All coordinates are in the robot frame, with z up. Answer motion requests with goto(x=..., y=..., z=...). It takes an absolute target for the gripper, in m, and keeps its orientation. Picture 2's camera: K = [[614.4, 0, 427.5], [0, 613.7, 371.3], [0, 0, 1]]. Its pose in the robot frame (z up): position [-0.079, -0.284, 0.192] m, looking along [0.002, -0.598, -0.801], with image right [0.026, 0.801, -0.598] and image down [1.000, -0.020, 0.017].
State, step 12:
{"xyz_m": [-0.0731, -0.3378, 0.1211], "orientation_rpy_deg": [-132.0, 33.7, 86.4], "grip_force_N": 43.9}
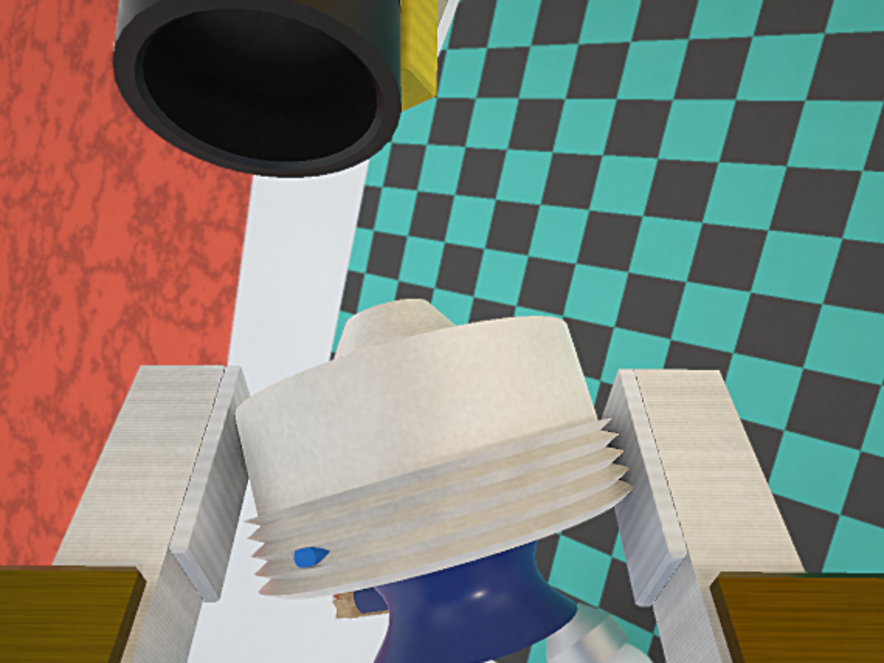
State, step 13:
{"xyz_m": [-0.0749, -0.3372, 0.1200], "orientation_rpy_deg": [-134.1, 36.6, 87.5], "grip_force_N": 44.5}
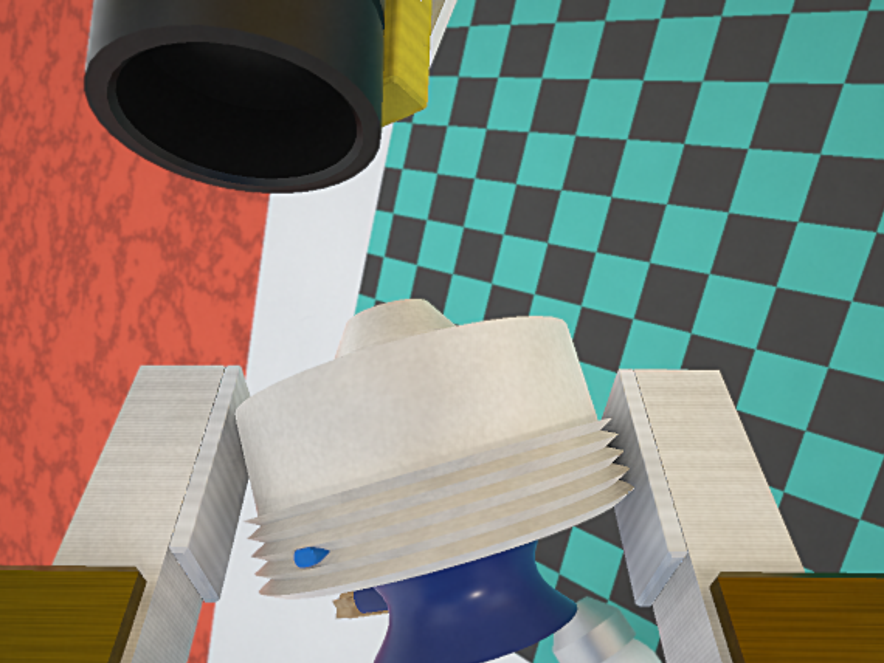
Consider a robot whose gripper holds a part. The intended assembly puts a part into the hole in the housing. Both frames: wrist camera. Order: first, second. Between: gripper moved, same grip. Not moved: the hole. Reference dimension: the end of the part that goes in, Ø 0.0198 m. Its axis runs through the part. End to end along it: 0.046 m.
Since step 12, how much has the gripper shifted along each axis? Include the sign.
[-0.0018, 0.0006, -0.0011]
